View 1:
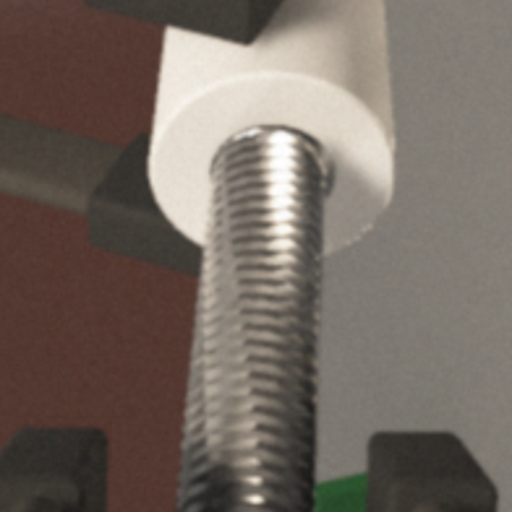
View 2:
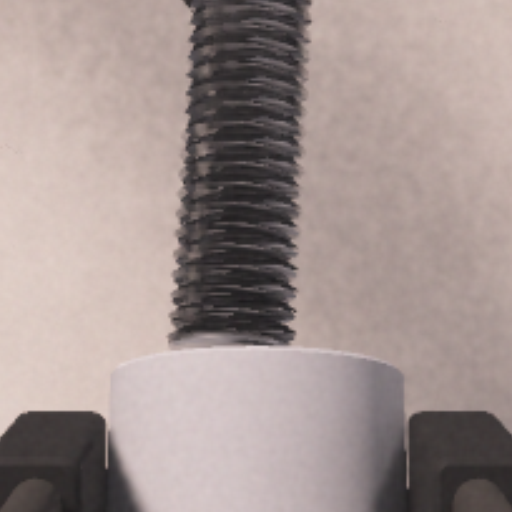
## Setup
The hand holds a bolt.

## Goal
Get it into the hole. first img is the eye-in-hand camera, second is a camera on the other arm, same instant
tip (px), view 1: [269, 167]
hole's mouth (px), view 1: [272, 174]
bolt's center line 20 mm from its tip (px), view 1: [259, 306]
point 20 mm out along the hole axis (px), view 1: [269, 303]
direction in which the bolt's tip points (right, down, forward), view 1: [0.04, -0.66, 0.75]
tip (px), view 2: [231, 353]
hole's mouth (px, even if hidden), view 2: [256, 374]
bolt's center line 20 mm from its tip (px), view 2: [243, 141]
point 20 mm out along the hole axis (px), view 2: [256, 162]
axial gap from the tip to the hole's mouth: 1.8 mm
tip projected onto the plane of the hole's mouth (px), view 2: [230, 373]
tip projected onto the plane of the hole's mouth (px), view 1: [269, 157]
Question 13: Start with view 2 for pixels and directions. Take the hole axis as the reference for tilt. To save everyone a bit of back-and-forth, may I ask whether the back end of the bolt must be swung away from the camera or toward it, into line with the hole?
Away
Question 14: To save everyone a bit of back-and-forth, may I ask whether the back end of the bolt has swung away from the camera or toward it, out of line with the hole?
Toward
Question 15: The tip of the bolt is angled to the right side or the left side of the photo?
It is angled to the left side.
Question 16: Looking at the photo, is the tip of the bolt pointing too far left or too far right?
It's pointing too far left.
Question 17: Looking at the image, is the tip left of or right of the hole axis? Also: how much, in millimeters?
2.3 mm left
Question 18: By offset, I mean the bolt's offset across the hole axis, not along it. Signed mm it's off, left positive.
2.3 mm
